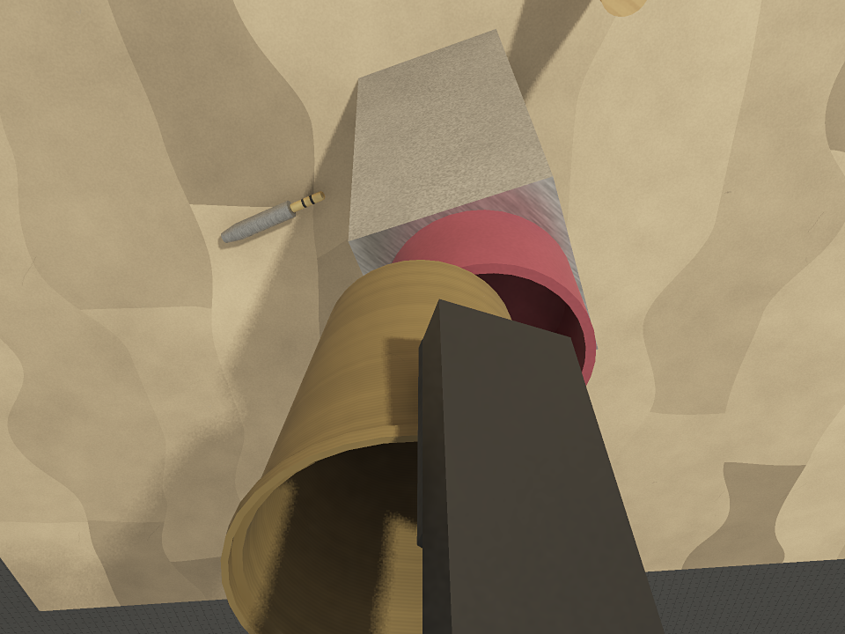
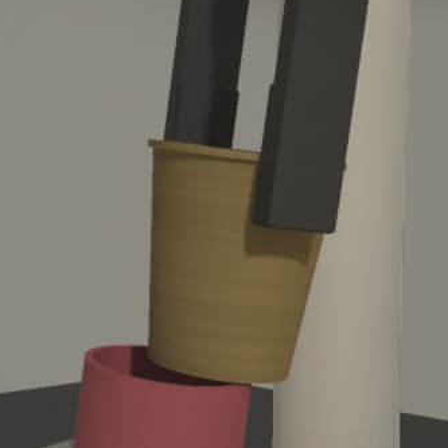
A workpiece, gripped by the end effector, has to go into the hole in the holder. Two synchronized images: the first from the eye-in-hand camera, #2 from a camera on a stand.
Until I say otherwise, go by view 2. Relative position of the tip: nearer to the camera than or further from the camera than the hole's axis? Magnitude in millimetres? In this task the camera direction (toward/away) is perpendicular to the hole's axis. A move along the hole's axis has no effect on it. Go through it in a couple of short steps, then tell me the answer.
View 2: tip at [217, 364], hole at [168, 365]
View 1: tip at [420, 343], hole at [487, 359]
Let g be the gap along the axis, d the offset away from view 2's camera, and s the offset to the right in view 2
s ≈ 13.5 mm
In view 2 it looks 2.2 mm out along the axis: 0.98 g + 0.22 d - 0.01 s = 2.2
In view 1 it looks -13.5 mm across the axis (right is positive): -0.81 d - 0.59 s = -13.5
Solving: g = 0.8 mm, d = 6.8 mm
Answer: 6.8 mm further
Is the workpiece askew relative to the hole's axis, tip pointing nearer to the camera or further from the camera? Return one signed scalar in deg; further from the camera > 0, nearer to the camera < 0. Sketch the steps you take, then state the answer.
If it were straight, the workpiece would be seen about 78° from end-on
It's seen about 78° from end-on
Its rear end leans 78 - 78 = 0°
Answer: 0
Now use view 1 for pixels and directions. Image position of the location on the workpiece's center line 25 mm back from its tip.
[419, 420]
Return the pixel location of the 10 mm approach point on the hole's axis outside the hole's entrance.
[490, 388]
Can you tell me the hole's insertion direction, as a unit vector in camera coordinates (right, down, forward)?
[0.00, -0.52, 0.85]
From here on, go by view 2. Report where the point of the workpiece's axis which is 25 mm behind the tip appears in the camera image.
[229, 277]
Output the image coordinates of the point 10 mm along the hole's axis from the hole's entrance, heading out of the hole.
[172, 329]
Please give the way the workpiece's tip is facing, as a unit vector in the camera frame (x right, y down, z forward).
[-0.12, 0.99, 0.08]
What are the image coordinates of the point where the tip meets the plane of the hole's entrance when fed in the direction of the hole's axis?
[217, 367]
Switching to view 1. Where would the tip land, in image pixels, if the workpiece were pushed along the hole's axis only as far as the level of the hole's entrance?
[420, 341]
